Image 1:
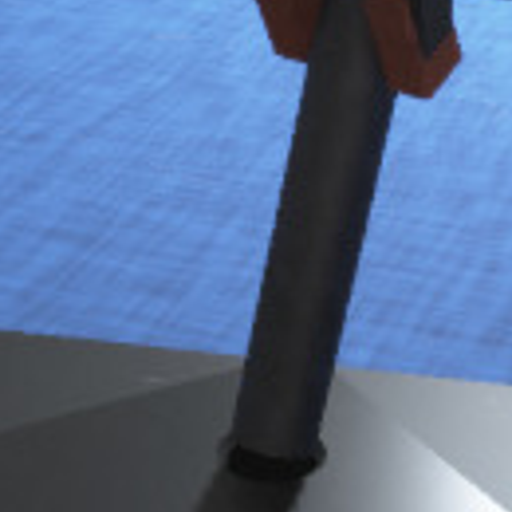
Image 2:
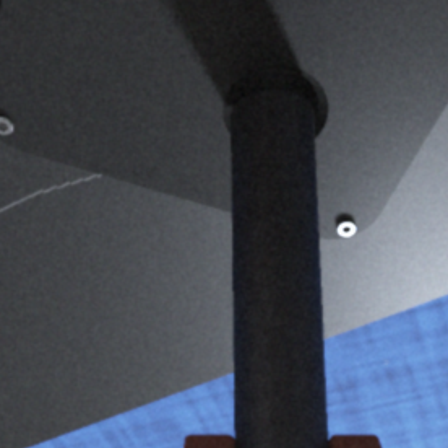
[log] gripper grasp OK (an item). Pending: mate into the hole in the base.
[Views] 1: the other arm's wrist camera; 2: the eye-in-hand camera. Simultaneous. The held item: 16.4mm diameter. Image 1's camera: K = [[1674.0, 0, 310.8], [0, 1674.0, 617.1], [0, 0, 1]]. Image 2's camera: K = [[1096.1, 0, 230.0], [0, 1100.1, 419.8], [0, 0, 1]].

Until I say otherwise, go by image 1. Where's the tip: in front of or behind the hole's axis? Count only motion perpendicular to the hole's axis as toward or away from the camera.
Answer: In front

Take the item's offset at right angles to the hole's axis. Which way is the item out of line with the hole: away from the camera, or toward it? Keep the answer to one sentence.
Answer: It is out of line toward the camera.

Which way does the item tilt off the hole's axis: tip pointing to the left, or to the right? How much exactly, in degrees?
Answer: Left, 11°

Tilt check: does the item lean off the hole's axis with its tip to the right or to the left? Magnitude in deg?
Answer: Left, 11°

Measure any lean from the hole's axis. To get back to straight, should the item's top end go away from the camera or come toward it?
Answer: Toward

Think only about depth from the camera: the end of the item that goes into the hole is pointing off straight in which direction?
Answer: Toward the camera
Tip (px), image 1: (272, 443)
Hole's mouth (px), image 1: (271, 452)
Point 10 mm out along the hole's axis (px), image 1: (272, 406)
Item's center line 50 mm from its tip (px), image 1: (331, 175)
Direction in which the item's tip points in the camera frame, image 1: [-0.22, 0.90, 0.38]
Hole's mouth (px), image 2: (275, 111)
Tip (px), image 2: (272, 116)
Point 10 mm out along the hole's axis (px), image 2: (277, 142)
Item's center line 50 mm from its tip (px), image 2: (278, 349)
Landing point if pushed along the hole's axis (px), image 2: (271, 108)
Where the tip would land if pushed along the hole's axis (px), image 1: (272, 455)

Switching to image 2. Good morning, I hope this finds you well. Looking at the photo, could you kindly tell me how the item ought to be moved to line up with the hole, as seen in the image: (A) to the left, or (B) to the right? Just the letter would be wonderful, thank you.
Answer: B
